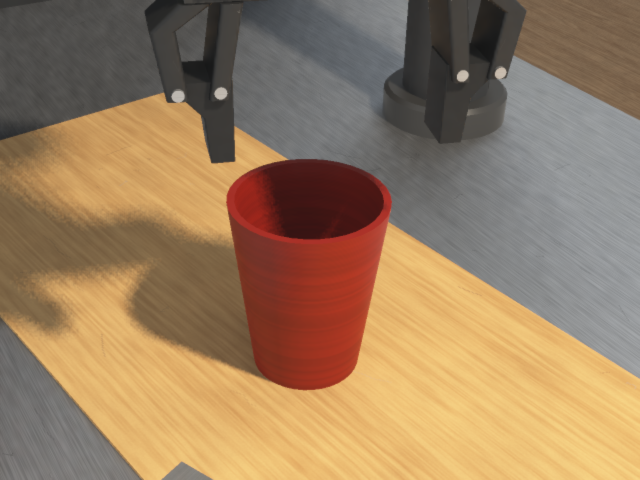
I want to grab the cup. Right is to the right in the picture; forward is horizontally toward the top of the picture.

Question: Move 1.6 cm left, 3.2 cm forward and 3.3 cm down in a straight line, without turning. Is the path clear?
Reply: Yes.
